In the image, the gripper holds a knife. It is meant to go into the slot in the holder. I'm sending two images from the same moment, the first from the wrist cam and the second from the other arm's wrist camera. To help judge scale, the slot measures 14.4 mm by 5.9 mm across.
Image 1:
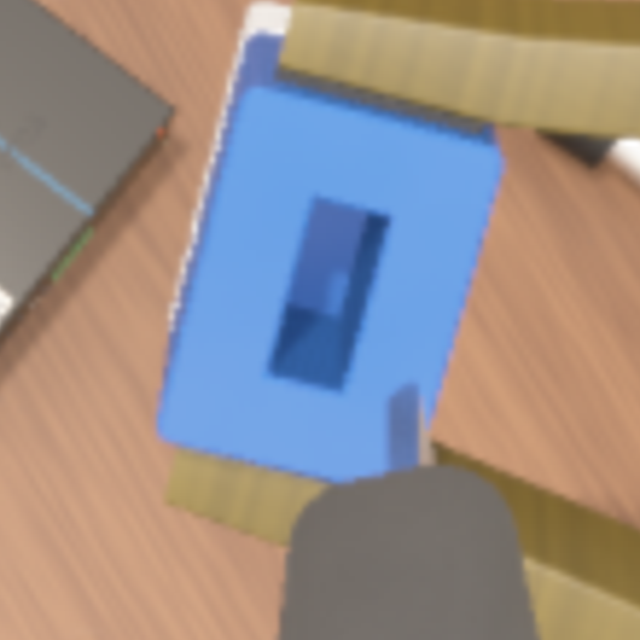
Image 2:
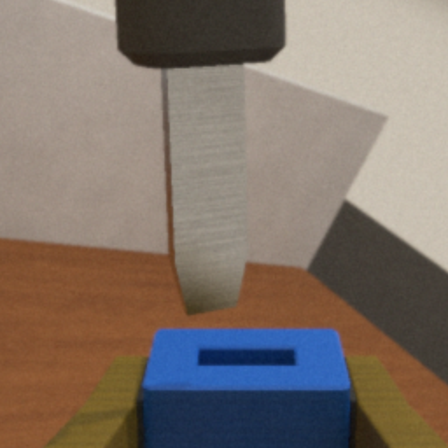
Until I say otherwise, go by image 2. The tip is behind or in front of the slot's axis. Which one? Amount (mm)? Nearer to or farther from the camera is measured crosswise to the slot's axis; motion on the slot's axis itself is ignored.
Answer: In front, 7.9 mm

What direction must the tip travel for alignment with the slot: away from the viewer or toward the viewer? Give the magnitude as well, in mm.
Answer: Away, 7.9 mm

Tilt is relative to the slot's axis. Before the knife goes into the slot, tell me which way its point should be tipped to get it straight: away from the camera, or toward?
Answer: Away

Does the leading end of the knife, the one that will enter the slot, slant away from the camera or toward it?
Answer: toward

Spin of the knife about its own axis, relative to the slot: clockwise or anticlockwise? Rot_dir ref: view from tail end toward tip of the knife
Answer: Anticlockwise
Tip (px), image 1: (419, 427)
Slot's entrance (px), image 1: (328, 298)
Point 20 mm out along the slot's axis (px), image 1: (331, 382)
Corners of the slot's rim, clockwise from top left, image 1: (314, 199), (390, 218), (342, 394), (267, 376)
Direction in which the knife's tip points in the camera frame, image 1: [-0.02, -0.30, 0.95]
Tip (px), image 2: (210, 310)
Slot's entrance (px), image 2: (246, 355)
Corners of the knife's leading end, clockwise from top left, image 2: (184, 313), (232, 304), (236, 306), (187, 316)
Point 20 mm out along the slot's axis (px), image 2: (246, 226)
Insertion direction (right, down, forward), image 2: [0.00, 0.96, 0.27]
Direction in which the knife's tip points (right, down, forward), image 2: [0.02, 0.97, 0.24]
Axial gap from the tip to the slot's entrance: 10.5 mm
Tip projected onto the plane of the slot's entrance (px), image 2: (211, 380)
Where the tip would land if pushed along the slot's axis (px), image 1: (414, 382)

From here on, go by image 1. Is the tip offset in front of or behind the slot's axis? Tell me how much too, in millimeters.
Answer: Behind, 7.2 mm

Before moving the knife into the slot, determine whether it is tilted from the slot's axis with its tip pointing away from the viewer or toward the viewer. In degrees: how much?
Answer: 0 deg
